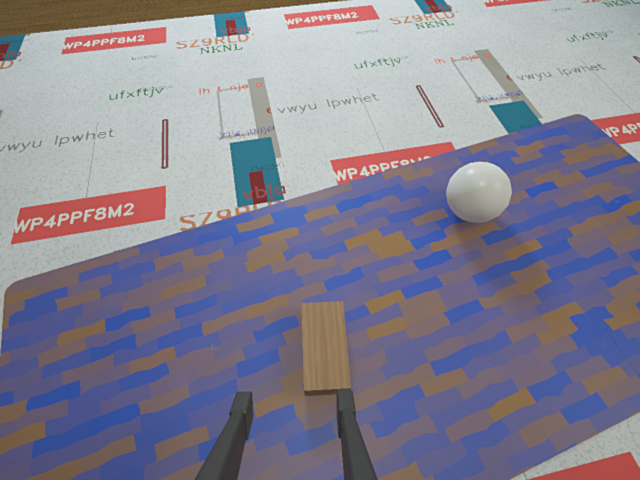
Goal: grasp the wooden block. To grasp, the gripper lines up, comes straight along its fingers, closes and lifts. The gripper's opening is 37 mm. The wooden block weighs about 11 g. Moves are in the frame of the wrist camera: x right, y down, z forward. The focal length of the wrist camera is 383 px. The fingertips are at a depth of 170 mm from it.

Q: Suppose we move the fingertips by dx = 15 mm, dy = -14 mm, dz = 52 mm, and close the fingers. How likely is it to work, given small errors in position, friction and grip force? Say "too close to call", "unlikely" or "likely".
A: likely

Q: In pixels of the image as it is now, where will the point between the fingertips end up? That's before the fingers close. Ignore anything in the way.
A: (325, 340)

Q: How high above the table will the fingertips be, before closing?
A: 14 mm

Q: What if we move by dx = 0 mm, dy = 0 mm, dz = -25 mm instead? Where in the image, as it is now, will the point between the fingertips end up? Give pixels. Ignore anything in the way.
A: (290, 432)

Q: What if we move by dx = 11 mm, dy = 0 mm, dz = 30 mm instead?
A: (318, 378)
